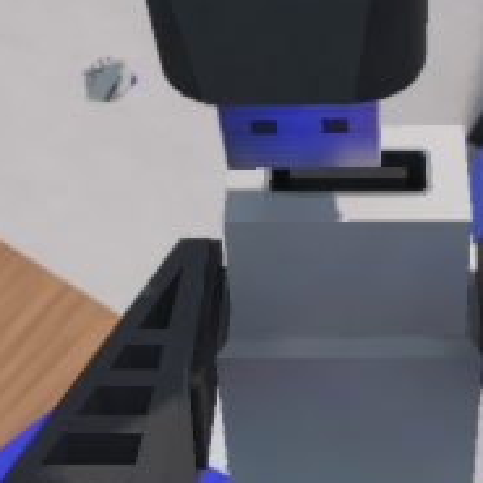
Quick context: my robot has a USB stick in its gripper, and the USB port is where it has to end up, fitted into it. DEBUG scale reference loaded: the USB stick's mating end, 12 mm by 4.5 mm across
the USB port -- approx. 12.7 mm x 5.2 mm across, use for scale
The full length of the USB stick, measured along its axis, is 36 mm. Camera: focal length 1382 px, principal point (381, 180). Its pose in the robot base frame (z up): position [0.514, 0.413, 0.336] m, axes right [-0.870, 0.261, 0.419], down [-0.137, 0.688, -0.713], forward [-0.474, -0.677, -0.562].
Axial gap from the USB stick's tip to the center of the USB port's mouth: 4.0 mm
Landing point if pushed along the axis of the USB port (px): (306, 184)
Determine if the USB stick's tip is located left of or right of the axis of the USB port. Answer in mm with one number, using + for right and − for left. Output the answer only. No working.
-3.4
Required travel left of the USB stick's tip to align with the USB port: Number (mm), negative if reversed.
-3.4
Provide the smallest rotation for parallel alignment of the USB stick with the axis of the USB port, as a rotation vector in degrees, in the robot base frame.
[13, -5, -7]
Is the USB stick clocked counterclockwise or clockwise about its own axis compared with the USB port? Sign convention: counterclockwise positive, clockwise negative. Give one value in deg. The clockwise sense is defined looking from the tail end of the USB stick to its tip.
0
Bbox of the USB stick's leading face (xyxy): [227, 121, 381, 171]
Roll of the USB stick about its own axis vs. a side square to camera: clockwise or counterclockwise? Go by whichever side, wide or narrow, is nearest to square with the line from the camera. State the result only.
Clockwise
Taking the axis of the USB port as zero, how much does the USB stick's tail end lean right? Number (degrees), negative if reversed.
-2
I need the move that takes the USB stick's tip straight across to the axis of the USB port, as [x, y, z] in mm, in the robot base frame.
[-3.3, -0.7, 1.4]
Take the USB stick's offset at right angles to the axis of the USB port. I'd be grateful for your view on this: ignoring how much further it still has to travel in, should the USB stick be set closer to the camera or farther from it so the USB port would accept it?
farther
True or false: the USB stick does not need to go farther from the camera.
False
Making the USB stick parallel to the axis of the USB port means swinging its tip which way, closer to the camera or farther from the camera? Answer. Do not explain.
Closer
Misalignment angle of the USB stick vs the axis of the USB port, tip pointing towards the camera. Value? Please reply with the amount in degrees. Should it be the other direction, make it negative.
-16
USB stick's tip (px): (304, 146)
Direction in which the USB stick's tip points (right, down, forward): [0.01, 0.55, 0.83]
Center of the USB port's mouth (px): (348, 171)
